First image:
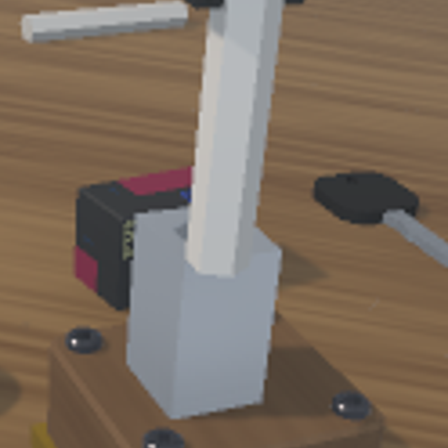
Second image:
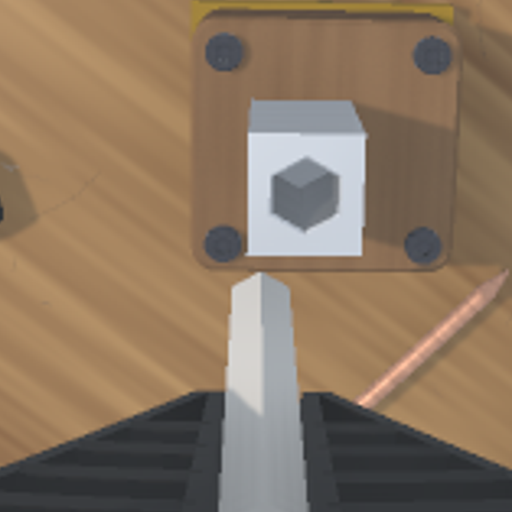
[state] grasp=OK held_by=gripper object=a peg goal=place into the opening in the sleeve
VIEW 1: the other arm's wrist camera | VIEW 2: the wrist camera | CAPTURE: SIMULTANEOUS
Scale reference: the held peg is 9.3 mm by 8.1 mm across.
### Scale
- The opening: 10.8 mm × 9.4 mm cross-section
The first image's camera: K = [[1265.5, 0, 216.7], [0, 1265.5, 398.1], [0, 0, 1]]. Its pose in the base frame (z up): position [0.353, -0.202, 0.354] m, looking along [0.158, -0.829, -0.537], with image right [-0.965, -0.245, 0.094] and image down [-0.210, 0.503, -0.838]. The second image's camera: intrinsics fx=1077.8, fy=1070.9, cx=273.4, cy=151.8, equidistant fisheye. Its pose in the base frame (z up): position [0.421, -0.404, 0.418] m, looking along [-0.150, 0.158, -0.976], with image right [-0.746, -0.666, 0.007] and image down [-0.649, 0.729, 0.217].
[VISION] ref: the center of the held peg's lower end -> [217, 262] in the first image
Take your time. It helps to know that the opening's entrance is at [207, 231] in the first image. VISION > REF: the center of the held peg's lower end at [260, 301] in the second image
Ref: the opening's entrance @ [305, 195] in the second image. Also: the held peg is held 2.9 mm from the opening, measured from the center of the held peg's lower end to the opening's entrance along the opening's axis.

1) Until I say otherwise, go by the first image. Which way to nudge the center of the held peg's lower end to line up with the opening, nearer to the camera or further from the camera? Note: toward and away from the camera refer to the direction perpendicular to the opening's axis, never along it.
Further
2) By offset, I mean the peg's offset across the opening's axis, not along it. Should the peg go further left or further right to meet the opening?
left
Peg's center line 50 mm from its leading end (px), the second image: [262, 474]
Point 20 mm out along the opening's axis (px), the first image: [220, 108]
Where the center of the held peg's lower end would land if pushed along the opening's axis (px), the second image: [260, 295]
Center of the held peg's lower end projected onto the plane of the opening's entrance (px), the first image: [215, 280]
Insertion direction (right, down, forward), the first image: [-0.09, 0.84, 0.54]
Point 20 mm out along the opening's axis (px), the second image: [311, 237]
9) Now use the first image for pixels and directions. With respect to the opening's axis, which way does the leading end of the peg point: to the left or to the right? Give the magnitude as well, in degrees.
Left, 0.4 deg
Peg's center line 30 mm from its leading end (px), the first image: [240, 56]
